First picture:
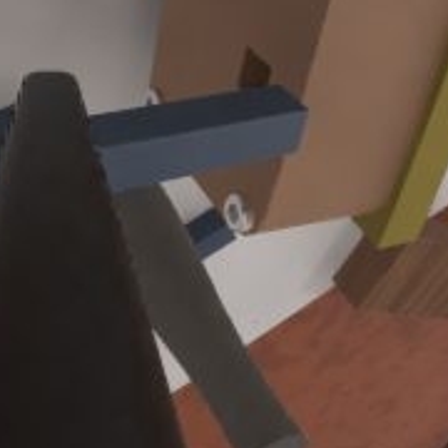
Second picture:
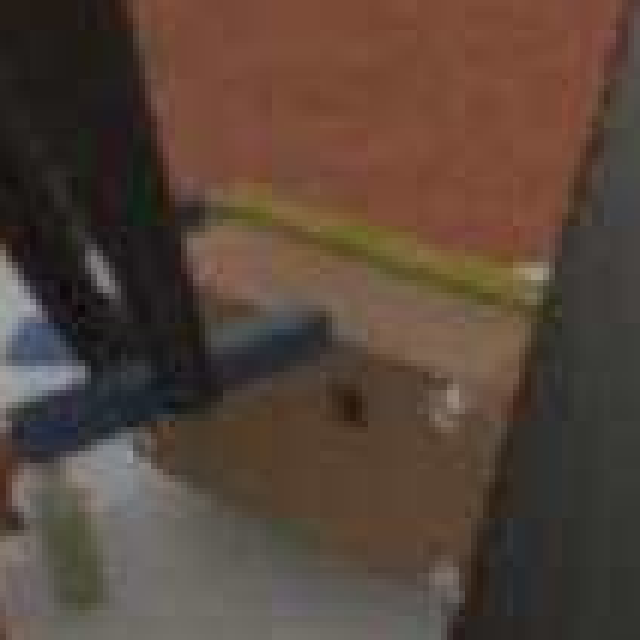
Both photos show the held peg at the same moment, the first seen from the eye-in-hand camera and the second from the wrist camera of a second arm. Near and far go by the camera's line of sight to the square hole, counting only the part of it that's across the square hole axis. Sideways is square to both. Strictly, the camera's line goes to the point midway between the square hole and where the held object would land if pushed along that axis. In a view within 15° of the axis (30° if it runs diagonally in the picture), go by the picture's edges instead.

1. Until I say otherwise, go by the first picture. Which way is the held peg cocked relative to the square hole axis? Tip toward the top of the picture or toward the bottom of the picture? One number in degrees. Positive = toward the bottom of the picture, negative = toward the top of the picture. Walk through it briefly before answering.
Tip at x=287, y=118
20 mm back along its center line: x=167, y=141
If it were straight, that would be at x=160, y=132
The difference has a component of 9.2 px toward the bottom of the picture
At about 7.78 px/mm, that's 9.2 / 7.78 = 1.2 mm
Its rear end leans asin(1.2 / 20) = 3° that way, so its tip points toward the top of the picture
Answer: -3

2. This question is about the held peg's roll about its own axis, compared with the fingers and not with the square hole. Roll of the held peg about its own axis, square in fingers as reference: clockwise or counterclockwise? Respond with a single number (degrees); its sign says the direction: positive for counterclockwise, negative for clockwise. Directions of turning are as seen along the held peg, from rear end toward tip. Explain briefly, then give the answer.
Across its tip, its midline runs from x=280, y=139 to x=293, y=96
Square in the fingers, that would run from x=282, y=141 to x=291, y=94
So it's rolled about 7° clockwise
Answer: -7

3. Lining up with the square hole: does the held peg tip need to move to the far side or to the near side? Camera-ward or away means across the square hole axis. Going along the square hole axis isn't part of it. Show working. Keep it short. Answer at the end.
The first picture: tip at x=287, y=118, square hole at x=253, y=77
The second picture: tip at x=314, y=325, square hole at x=347, y=404
Let g be the gap along the axis, d the offset away from the first picture's camera, and s the offset downward in the first picture
s ≈ 6.4 mm
In the first picture it looks -4.2 mm out along the axis: 0.84 g + 0.55 d - 0.02 s = -4.2
In the second picture it looks -13.8 mm across the axis (down is positive): 1.0 d + 0.09 s = -13.8
Solving: g = 4.6 mm, d = -14.4 mm
Answer: far side

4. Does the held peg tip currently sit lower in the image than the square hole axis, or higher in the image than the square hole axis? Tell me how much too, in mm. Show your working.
Tip at x=287, y=118, square hole at x=253, y=77
Gap along the axis ≈ 4.5 mm
Pushed straight in, it lands at x=312, y=115
Its miss has a component of 43.1 px toward the bottom of the picture
Scale that way ≈ 6.7 px/mm
Offset = 43.1 / 6.7 = 6.4 mm
Answer: 6.4 mm lower

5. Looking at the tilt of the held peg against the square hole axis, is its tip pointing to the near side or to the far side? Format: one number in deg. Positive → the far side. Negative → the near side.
4
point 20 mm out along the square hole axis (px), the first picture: x=139, y=87
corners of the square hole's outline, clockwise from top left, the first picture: x=247, y=45, x=271, y=68, x=260, y=110, x=237, y=85
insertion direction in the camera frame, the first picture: [0.94, -0.12, 0.33]
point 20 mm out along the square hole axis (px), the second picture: x=268, y=449
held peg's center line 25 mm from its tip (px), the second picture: x=209, y=366
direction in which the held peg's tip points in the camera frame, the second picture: [0.48, -0.17, 0.86]
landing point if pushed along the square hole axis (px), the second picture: x=332, y=316

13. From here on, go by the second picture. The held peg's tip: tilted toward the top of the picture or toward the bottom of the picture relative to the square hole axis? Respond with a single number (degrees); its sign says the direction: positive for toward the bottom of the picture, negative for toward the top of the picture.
4

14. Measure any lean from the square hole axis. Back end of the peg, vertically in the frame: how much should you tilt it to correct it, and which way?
4°, down

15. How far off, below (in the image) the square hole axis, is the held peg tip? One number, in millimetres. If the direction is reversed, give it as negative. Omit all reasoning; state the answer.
-14.1

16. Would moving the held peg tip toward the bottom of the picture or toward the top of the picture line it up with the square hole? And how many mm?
14.1 mm down
